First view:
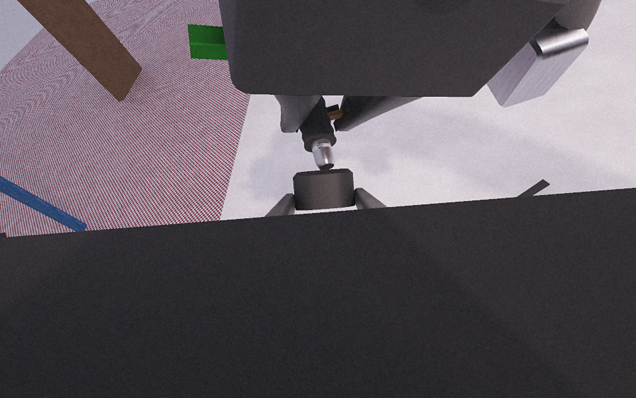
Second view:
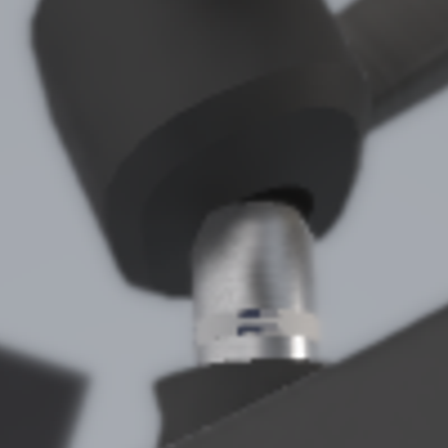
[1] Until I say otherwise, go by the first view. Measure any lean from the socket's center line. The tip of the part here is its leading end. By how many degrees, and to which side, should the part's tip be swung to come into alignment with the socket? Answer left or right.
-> 9.8 degrees, left
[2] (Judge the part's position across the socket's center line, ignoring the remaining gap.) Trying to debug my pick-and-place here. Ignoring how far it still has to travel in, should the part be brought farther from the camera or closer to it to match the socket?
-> Closer
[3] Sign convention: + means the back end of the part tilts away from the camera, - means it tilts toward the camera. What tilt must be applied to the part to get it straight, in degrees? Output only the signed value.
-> -21.6
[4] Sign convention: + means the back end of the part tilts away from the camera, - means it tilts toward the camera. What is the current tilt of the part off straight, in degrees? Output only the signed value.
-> +21.6
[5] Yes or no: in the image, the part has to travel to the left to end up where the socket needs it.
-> Yes
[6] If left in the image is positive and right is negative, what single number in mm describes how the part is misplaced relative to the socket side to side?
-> -4.7 mm
